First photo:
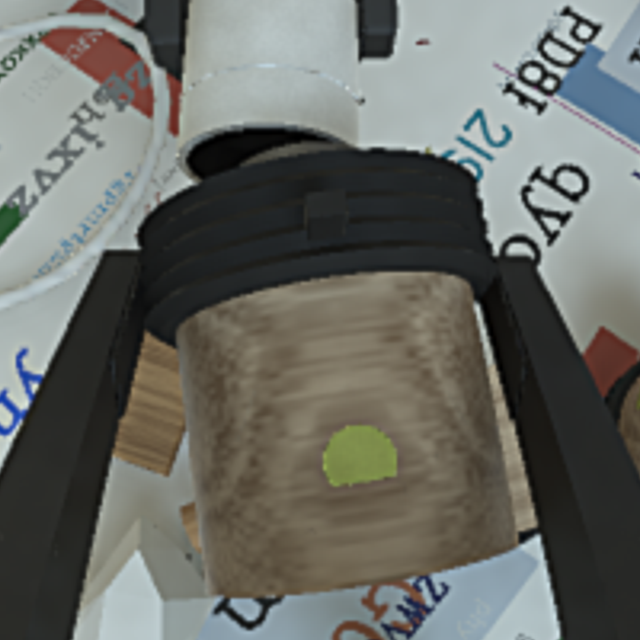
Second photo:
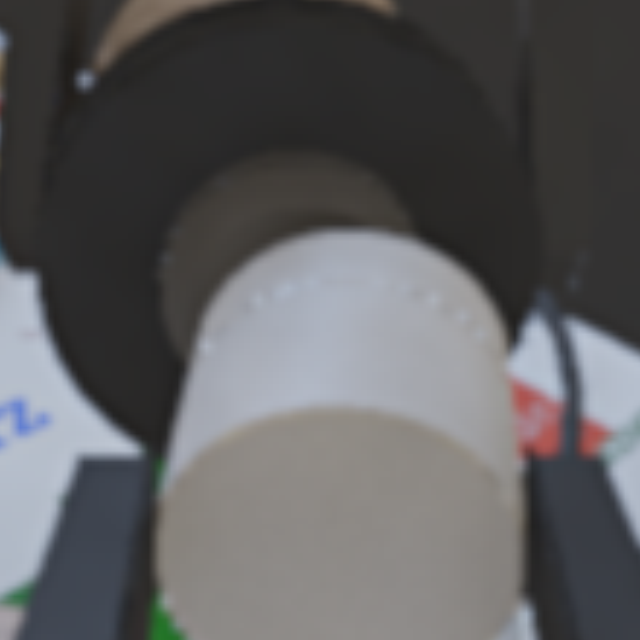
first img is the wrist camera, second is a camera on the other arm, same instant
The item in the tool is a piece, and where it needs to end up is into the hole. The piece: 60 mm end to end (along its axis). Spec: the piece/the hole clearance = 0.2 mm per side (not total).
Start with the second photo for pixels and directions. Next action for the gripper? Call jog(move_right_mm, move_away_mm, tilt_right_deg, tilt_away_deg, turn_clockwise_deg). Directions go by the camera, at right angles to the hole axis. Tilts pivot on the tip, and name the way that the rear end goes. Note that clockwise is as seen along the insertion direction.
jog(5.6, 4.1, 9, -1, 0)
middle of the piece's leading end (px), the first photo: [301, 173]
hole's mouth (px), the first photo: [268, 164]
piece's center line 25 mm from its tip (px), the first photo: [326, 330]
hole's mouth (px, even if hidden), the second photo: [352, 373]
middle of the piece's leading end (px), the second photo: [299, 313]
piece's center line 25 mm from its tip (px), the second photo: [278, 207]
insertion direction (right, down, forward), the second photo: [-0.08, 0.50, -0.86]
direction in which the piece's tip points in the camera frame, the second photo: [0.07, 0.49, -0.87]
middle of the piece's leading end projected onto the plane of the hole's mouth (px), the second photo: [297, 330]
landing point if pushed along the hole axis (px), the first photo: [301, 153]
